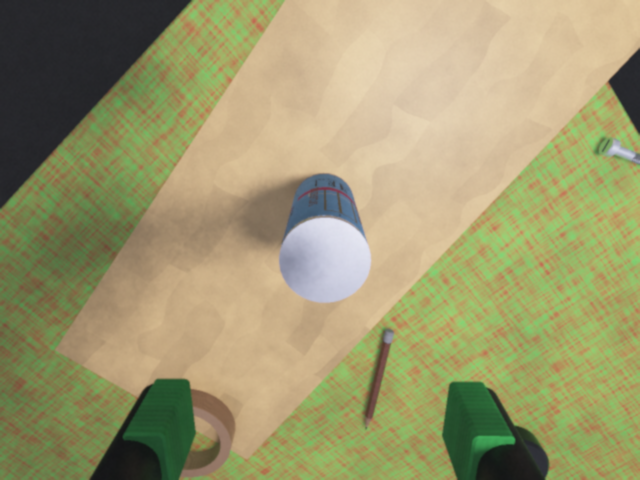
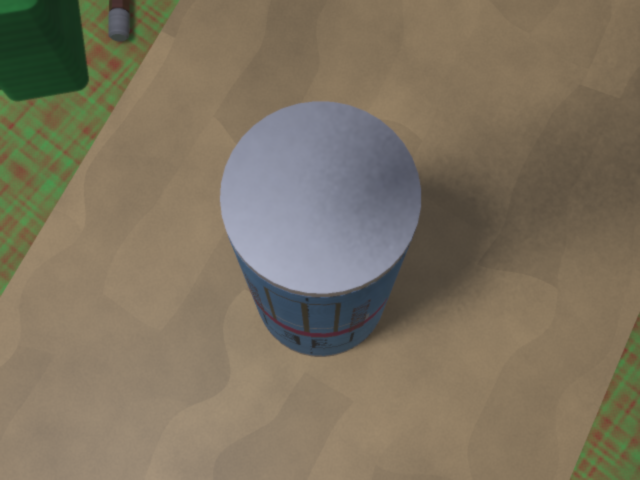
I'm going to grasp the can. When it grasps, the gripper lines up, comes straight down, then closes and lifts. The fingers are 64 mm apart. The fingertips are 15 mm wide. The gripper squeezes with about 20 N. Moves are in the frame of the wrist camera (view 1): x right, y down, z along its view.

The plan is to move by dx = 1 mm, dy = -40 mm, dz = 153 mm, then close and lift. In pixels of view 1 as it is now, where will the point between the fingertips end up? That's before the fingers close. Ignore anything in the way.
(321, 244)

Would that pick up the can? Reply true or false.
true
